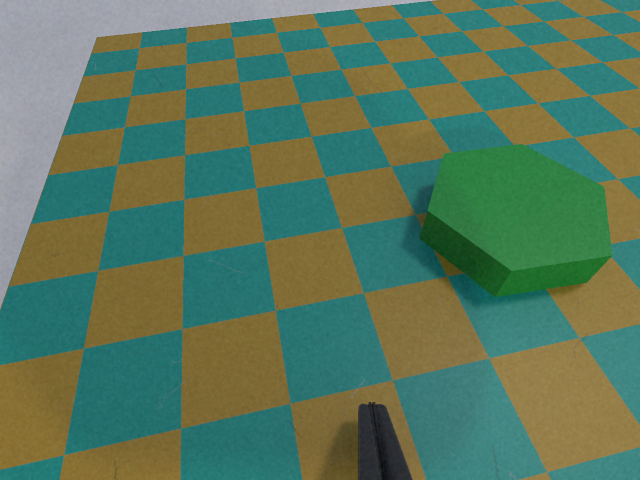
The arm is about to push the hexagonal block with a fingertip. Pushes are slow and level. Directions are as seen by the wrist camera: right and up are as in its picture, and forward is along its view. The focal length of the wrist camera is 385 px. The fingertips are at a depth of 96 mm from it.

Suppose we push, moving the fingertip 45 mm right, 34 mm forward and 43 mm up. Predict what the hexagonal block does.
It slides along with almost no turn.
